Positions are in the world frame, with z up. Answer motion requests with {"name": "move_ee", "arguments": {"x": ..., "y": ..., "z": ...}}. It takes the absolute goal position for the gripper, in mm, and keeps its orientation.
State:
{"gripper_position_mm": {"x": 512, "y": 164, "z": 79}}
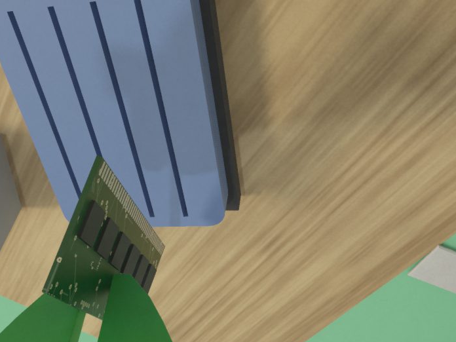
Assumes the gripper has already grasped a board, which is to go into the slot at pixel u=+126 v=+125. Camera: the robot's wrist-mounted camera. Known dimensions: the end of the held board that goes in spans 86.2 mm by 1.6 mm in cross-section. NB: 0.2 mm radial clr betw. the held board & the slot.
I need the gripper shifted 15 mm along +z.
{"name": "move_ee", "arguments": {"x": 512, "y": 164, "z": 94}}

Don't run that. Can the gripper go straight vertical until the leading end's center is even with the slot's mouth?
{"name": "move_ee", "arguments": {"x": 512, "y": 164, "z": 42}}
